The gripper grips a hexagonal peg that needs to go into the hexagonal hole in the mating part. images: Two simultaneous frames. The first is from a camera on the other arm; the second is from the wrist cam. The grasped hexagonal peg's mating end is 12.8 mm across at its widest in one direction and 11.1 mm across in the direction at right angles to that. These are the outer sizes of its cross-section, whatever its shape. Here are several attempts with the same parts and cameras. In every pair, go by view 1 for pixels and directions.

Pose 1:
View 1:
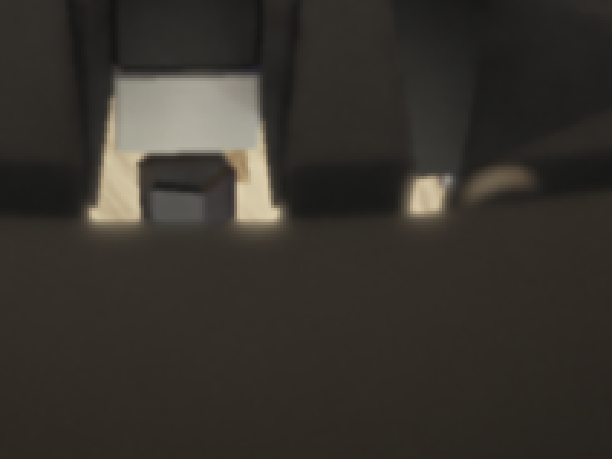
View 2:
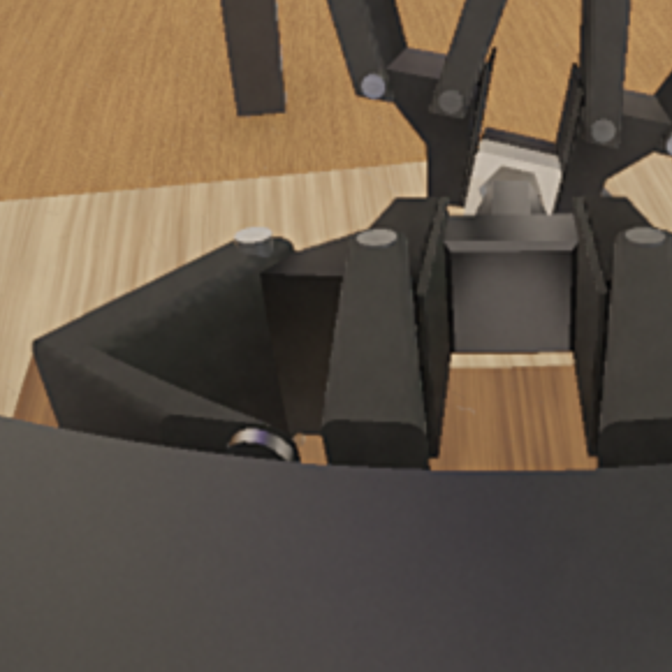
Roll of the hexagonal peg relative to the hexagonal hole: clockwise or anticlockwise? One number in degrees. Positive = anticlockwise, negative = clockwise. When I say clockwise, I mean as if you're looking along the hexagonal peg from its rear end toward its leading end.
13

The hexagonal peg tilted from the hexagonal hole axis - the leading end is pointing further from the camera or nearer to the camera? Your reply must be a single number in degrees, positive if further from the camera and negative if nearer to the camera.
-2

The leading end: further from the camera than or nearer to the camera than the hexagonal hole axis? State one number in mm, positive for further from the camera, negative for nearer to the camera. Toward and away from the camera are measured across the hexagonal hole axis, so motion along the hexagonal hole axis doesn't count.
0.1
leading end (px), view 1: [185, 160]
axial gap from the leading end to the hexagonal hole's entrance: 6.3 mm

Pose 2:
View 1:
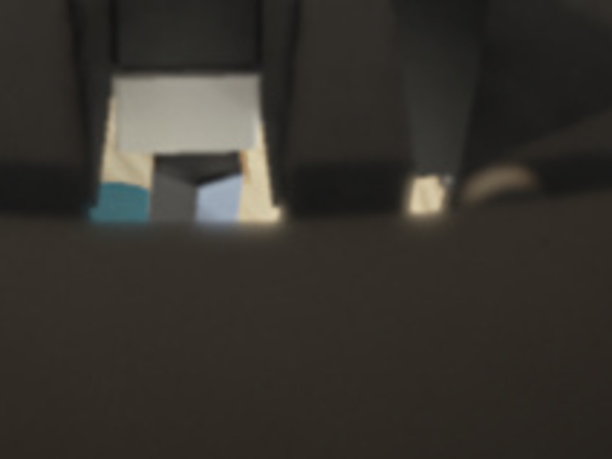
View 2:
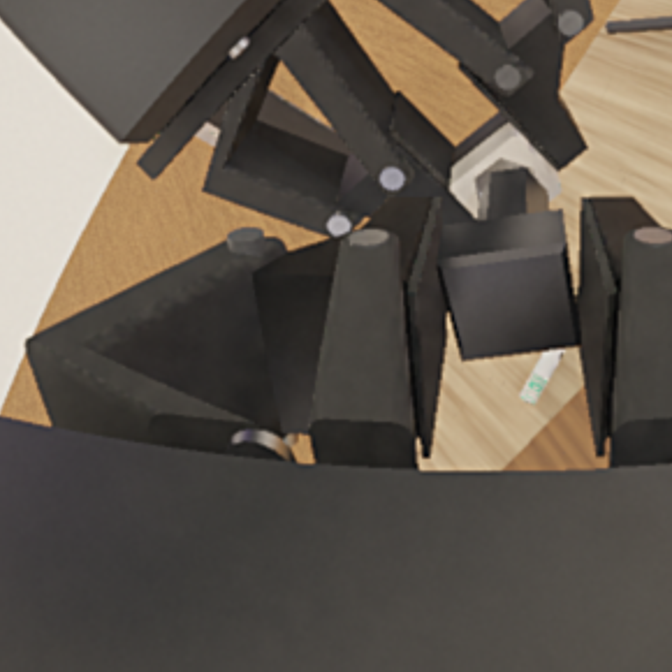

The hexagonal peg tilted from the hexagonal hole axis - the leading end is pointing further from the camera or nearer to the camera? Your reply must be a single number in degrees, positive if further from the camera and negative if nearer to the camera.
0

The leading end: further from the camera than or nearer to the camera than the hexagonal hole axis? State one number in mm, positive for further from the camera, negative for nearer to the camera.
0.0
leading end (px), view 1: [197, 153]
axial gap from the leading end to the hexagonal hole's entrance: 5.1 mm

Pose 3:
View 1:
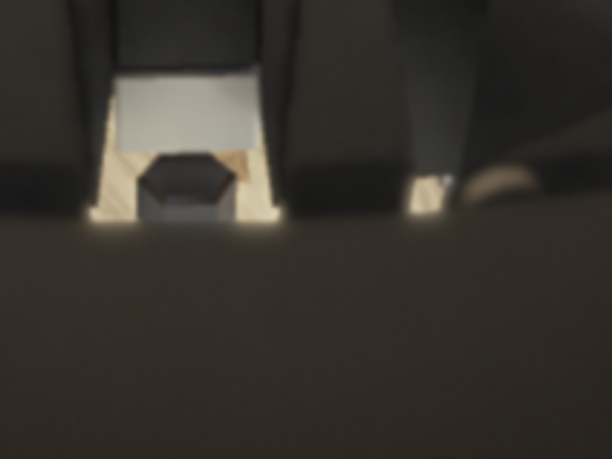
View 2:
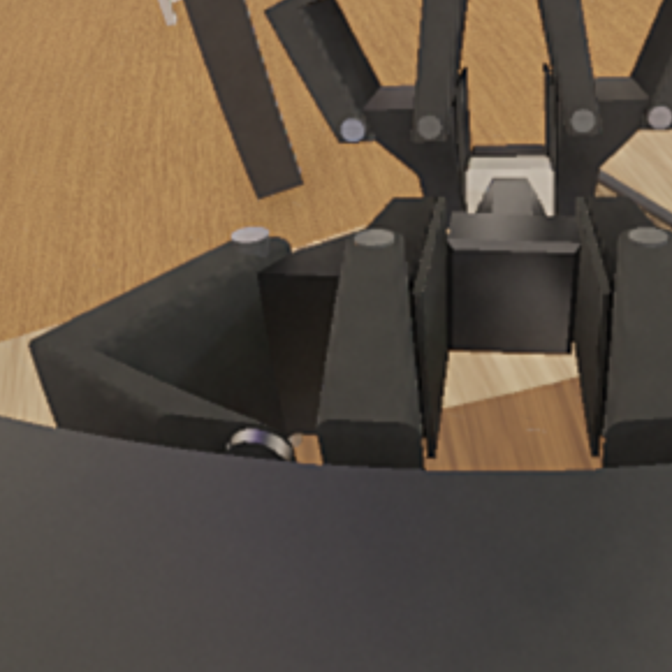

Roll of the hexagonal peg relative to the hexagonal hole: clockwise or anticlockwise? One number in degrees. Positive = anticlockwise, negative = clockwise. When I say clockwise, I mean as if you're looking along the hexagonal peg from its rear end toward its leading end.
-3

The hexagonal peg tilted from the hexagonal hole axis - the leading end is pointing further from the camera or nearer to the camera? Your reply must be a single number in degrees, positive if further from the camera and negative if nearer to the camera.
-4

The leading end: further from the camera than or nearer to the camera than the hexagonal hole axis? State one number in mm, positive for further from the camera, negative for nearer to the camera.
-1.6
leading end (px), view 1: [186, 171]
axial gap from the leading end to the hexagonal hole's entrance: 6.8 mm

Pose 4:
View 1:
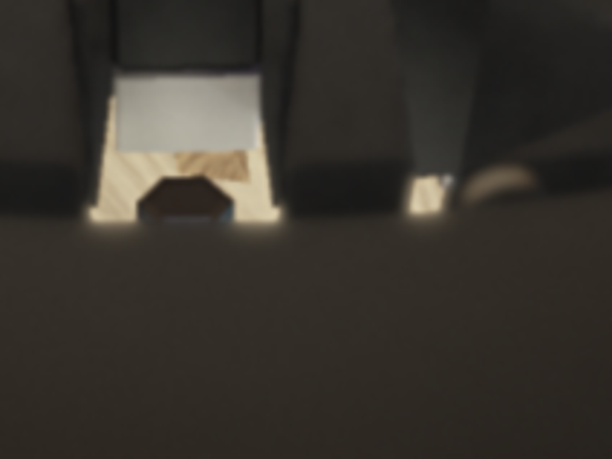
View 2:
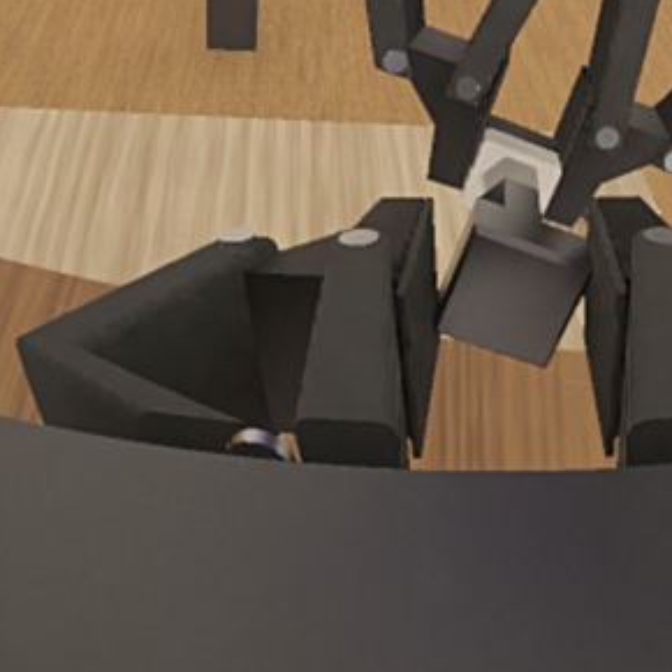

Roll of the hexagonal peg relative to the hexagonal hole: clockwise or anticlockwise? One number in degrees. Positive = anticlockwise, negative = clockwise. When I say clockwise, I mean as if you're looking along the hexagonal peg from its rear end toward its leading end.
0

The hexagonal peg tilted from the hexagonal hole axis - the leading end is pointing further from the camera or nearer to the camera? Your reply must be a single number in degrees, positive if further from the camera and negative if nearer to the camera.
0

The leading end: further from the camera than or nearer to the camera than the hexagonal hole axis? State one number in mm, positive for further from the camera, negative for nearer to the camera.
0.0
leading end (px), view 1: [185, 195]
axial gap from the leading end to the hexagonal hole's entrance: 11.8 mm
